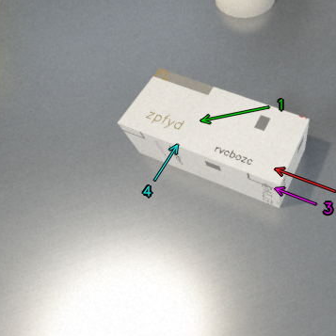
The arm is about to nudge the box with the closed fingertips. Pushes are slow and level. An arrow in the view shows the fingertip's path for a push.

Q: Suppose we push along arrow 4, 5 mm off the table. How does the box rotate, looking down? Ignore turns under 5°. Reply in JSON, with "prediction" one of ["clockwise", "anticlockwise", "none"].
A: {"prediction": "clockwise"}
